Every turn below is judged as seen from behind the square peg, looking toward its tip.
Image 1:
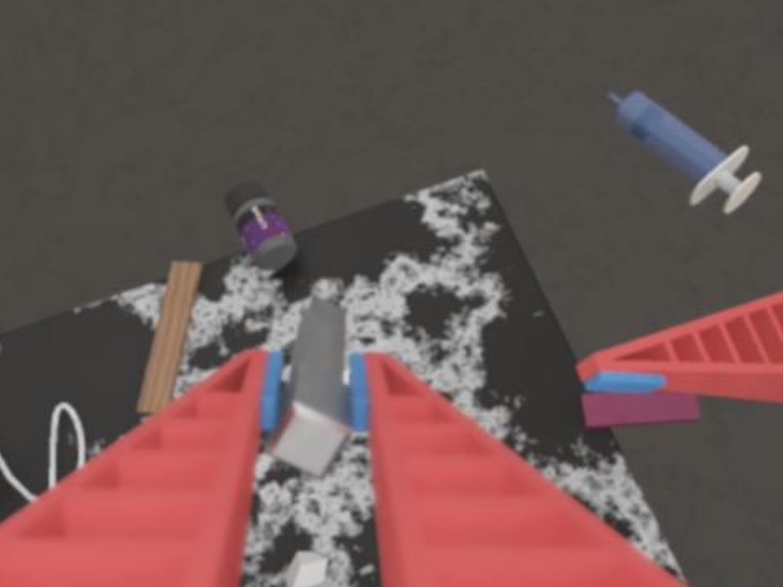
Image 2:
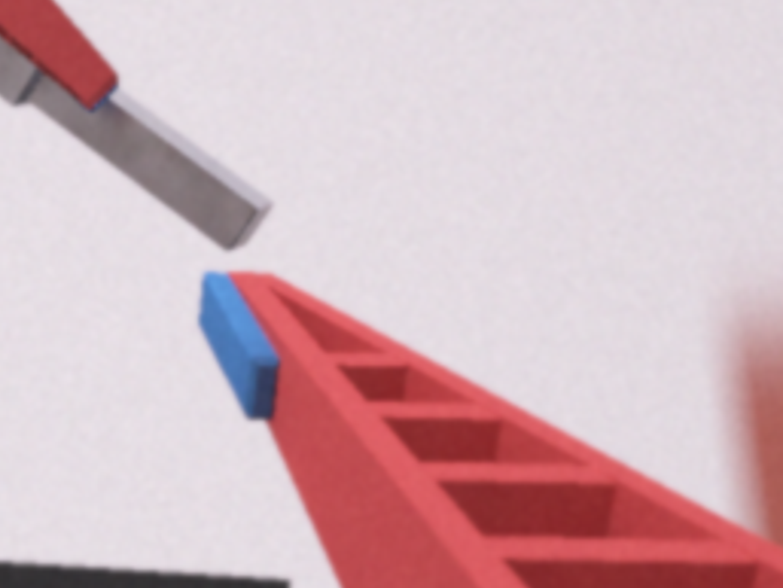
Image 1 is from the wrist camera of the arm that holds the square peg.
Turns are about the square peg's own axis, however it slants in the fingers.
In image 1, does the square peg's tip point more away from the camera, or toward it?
Away
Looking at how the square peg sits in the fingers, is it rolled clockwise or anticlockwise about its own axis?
Clockwise
